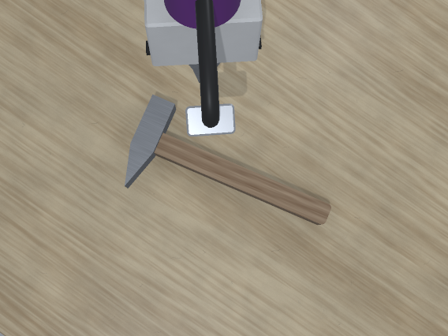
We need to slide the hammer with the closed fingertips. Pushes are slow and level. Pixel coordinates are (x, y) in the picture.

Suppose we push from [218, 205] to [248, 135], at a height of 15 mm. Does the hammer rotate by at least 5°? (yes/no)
yes

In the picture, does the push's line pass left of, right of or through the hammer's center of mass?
Right of it
